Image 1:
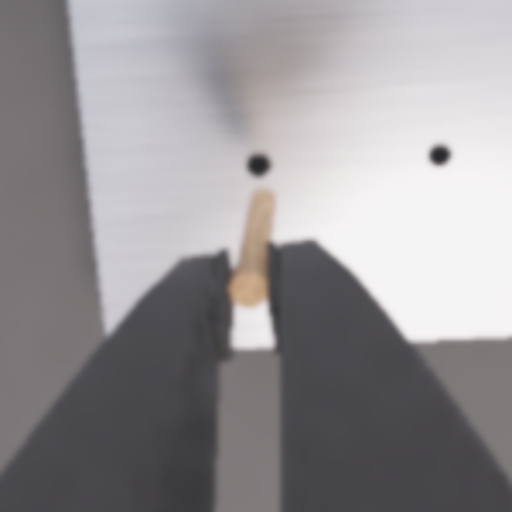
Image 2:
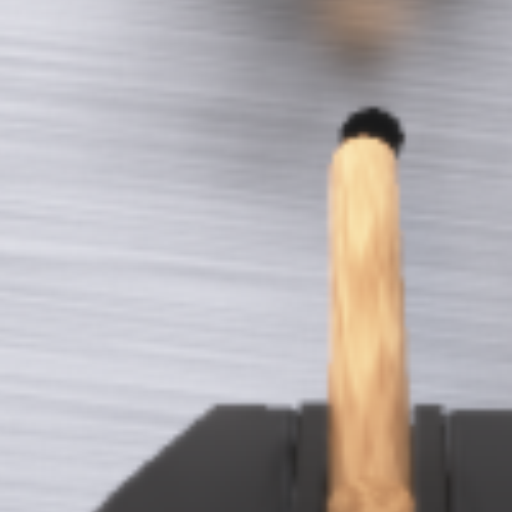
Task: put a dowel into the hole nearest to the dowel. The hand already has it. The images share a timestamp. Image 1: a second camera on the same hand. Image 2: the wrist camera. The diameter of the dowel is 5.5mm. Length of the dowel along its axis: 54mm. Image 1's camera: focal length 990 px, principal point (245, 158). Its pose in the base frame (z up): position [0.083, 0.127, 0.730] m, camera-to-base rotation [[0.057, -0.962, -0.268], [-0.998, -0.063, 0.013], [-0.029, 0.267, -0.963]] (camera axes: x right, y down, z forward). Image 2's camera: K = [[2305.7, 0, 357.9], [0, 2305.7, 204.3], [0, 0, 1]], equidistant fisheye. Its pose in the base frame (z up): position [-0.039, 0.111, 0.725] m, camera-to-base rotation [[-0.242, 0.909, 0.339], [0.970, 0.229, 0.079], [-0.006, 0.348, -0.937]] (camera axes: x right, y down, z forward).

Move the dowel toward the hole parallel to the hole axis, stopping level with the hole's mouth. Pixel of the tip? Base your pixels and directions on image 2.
(364, 109)
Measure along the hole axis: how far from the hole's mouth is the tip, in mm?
16 mm
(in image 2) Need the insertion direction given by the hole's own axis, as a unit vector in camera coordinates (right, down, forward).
[0.01, -0.35, 0.94]
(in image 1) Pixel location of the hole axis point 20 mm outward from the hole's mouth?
(257, 194)
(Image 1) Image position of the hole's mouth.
(258, 165)
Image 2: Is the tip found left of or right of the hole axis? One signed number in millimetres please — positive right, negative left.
-1
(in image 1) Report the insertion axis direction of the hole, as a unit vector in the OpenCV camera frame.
[0.03, -0.27, 0.96]
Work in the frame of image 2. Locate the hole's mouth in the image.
(371, 138)
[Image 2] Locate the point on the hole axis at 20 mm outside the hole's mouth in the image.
(371, 217)
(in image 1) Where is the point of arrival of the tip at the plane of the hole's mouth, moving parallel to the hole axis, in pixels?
(264, 177)
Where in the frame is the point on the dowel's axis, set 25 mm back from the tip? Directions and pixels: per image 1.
(257, 235)
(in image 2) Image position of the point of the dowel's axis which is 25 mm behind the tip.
(366, 303)
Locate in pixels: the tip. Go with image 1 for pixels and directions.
(263, 200)
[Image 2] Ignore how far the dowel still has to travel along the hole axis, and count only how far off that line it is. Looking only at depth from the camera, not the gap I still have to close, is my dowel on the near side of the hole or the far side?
It's on the near side.
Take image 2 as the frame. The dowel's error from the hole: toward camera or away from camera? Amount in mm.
Toward camera, 3 mm.
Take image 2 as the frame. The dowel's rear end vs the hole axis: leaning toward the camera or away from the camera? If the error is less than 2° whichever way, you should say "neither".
away
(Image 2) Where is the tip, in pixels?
(364, 167)
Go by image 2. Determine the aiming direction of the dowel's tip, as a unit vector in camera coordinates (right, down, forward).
[-0.01, -0.41, 0.91]
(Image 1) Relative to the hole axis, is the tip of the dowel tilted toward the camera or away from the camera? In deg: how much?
4° away
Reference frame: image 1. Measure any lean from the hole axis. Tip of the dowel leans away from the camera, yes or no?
Yes
